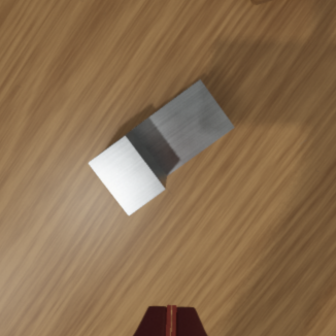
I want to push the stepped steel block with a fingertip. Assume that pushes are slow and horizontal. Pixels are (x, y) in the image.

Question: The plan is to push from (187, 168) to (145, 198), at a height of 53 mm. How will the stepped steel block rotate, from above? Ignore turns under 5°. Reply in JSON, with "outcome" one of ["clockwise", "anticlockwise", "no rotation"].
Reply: {"outcome": "clockwise"}
